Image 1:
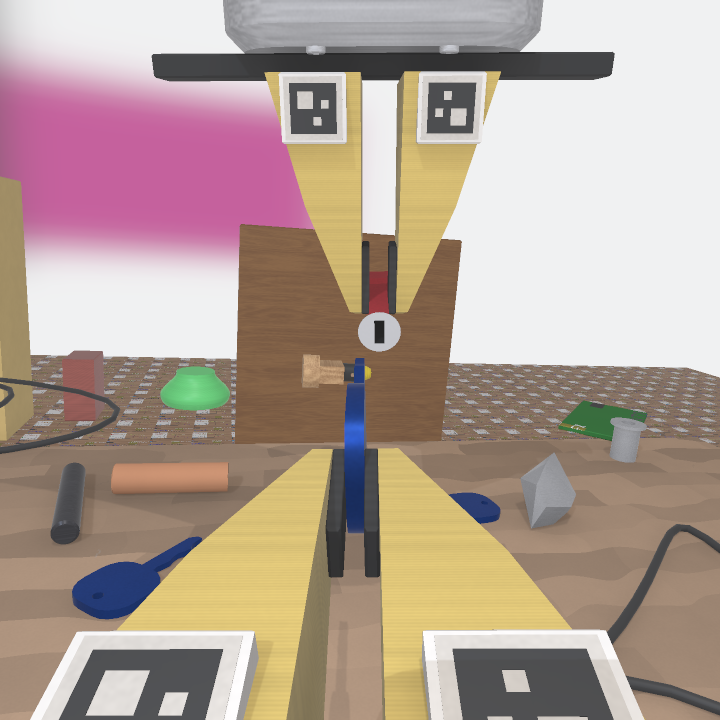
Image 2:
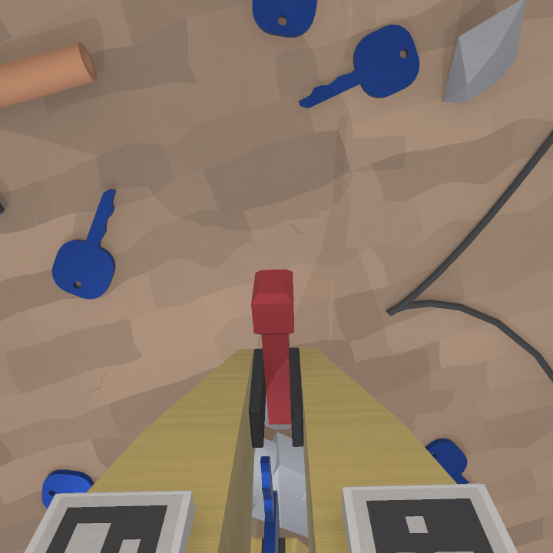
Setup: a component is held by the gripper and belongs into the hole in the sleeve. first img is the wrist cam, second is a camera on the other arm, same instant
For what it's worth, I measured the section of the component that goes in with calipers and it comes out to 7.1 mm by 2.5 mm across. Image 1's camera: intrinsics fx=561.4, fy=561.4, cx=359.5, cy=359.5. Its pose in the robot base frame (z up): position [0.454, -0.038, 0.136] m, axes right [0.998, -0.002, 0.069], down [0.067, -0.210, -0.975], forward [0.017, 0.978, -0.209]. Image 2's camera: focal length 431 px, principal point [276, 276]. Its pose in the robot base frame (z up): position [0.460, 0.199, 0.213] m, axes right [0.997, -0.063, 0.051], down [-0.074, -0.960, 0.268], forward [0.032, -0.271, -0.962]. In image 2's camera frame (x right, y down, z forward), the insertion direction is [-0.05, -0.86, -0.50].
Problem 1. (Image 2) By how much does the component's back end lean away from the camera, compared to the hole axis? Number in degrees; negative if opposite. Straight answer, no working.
0
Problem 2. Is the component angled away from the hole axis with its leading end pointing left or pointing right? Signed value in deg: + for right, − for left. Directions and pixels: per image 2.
0
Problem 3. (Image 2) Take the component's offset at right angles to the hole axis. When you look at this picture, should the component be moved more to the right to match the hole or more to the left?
right
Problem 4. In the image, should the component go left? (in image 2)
No
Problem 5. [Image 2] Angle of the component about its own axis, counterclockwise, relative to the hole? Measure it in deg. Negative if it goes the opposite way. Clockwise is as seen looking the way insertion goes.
0
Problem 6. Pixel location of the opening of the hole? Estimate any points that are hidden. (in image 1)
[379, 332]
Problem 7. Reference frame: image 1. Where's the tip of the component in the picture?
[360, 361]
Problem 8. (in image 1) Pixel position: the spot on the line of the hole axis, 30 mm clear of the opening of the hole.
[381, 378]
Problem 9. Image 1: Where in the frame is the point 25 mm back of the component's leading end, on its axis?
[358, 410]
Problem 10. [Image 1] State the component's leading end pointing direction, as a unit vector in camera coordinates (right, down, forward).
[0.01, -0.45, 0.89]
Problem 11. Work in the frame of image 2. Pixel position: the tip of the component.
[264, 459]
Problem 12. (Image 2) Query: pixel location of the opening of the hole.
[280, 409]
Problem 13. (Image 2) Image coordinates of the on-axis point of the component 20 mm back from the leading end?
[268, 499]
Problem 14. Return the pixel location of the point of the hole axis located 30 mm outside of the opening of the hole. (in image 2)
[284, 478]
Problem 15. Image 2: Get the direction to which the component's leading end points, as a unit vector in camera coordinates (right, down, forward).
[-0.05, -0.86, -0.51]
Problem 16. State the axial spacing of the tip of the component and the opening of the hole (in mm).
21
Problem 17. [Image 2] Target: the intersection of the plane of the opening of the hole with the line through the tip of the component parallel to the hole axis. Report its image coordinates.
[260, 411]
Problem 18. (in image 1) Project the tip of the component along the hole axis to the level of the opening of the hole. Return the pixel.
[361, 331]
